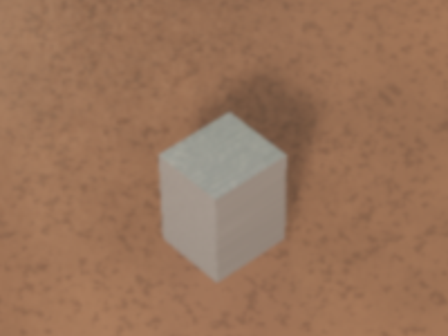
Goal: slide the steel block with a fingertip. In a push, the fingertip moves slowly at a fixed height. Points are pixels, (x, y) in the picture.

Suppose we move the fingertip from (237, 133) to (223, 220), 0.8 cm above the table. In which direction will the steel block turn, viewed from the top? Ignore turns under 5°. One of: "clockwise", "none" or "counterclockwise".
none

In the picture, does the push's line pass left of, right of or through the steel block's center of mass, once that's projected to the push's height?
Through it

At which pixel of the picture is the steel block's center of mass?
(223, 197)

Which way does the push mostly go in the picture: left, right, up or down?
down
